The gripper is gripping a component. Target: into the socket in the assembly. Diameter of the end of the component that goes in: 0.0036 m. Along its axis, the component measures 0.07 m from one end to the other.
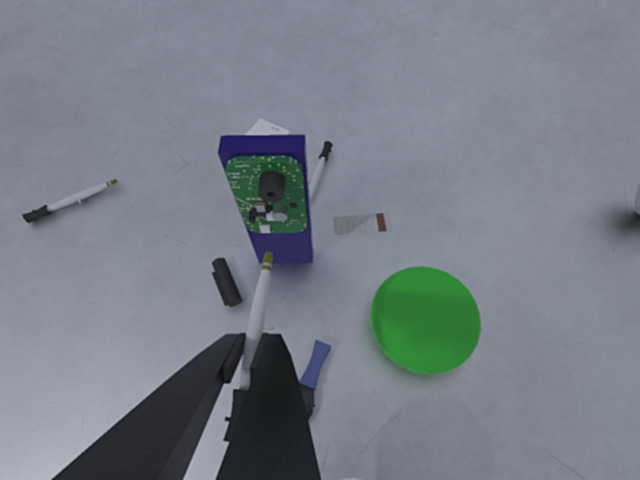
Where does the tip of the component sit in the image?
(269, 253)

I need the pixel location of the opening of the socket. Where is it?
(271, 194)

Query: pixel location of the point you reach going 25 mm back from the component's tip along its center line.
(258, 310)

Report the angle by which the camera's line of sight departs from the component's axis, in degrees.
67

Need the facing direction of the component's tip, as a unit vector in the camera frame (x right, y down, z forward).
[0.10, -0.89, 0.45]

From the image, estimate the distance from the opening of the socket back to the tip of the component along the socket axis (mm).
29

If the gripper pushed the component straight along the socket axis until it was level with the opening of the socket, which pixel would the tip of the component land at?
(273, 196)

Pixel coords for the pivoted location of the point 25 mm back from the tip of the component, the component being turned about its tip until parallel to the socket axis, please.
(264, 310)

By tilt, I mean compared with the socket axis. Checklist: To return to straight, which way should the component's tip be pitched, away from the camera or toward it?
The tip should be pitched 3° away from the camera.

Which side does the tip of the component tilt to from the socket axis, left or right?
right

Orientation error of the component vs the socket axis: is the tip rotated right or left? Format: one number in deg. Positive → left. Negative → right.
-5

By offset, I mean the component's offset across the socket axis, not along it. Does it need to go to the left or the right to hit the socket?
left
